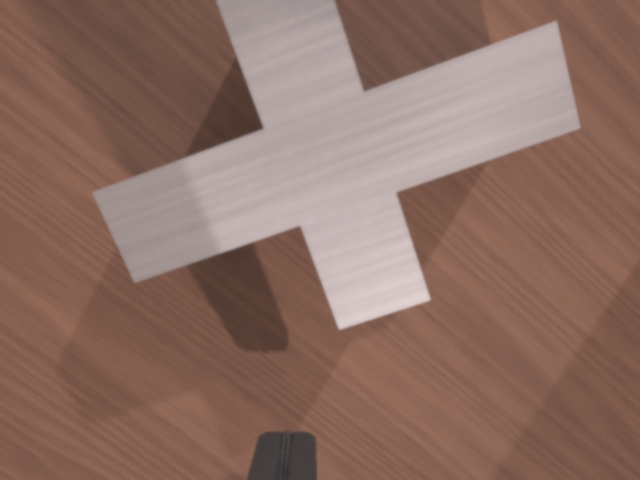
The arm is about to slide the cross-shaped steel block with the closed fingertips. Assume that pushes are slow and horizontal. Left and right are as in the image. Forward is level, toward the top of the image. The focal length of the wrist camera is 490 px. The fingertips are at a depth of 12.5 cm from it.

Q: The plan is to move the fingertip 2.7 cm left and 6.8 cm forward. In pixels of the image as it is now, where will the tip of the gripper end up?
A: (162, 170)

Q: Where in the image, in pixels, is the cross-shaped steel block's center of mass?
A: (330, 154)

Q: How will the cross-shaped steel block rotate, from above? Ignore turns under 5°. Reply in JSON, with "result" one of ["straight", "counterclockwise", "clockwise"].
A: {"result": "clockwise"}

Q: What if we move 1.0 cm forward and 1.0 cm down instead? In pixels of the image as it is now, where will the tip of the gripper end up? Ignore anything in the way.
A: (290, 382)
